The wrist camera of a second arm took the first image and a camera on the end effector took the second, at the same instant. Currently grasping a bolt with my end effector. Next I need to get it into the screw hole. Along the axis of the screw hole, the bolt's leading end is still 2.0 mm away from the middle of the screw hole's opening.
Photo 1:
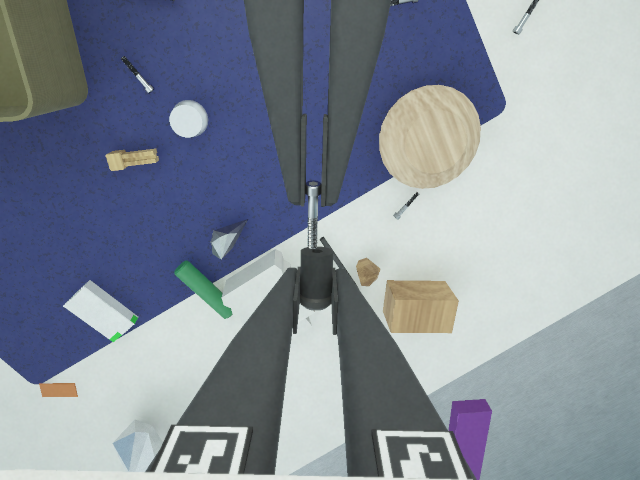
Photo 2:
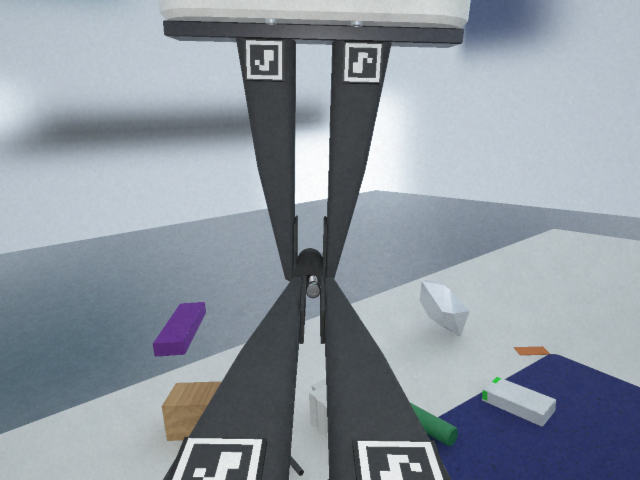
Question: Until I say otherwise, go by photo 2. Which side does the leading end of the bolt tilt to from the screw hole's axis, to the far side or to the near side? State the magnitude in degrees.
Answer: Far side, 17°
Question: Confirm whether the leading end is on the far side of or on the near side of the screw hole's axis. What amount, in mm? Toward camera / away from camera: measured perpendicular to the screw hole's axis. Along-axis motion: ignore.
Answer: Near side, 0.8 mm
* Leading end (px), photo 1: [312, 246]
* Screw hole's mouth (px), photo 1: [316, 251]
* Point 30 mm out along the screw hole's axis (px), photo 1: [318, 177]
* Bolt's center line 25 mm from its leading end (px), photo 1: [313, 191]
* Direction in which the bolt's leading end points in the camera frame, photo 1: [-0.02, 0.84, 0.54]
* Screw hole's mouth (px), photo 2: [309, 278]
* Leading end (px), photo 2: [313, 279]
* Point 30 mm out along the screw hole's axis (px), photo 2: [308, 311]
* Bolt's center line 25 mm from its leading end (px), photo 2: [313, 289]
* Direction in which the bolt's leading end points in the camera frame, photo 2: [-0.01, -0.06, 1.00]
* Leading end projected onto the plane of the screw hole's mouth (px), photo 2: [313, 277]
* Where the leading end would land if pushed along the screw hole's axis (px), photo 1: [312, 251]
